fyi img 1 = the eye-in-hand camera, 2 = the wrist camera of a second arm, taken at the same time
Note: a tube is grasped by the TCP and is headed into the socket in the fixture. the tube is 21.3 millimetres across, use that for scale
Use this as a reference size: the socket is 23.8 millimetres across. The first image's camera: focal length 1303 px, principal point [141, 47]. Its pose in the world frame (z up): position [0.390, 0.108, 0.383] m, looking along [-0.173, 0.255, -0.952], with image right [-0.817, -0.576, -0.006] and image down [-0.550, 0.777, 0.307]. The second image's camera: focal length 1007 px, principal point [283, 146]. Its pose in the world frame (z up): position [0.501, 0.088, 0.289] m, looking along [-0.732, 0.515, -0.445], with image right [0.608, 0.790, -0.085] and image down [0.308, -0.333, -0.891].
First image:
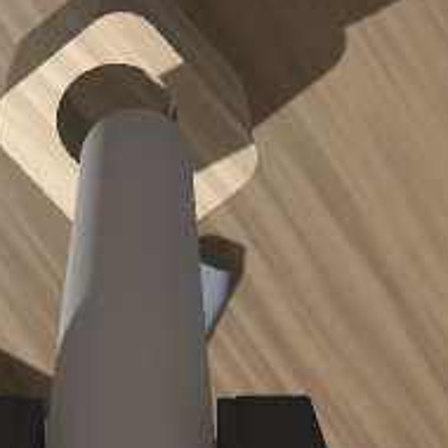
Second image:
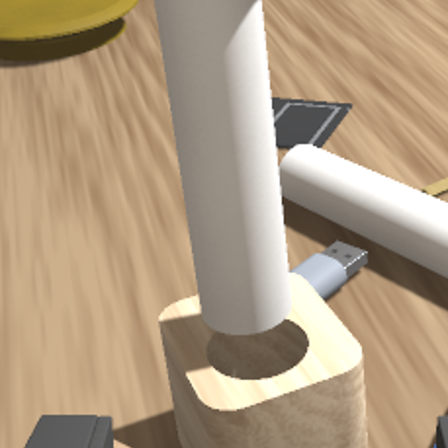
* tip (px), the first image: [136, 160]
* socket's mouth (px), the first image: [117, 120]
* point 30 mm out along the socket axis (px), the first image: [112, 183]
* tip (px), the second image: [246, 307]
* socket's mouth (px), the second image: [257, 346]
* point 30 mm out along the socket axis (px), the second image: [244, 235]
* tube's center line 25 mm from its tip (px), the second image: [235, 215]
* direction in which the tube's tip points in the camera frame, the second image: [0.09, 0.89, 0.44]
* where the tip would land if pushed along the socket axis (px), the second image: [249, 330]
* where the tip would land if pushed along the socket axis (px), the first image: [136, 146]
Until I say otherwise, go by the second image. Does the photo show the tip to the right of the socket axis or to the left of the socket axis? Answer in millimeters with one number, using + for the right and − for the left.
-1
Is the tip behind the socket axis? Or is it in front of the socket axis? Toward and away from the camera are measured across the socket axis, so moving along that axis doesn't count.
behind
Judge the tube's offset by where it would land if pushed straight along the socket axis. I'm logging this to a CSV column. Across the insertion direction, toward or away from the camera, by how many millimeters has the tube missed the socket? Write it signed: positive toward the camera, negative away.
-7
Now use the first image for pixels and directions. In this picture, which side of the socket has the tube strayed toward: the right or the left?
It has strayed toward the right.
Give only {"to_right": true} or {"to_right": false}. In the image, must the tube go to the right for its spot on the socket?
{"to_right": false}
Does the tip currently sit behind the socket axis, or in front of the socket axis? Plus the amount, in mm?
5 mm behind
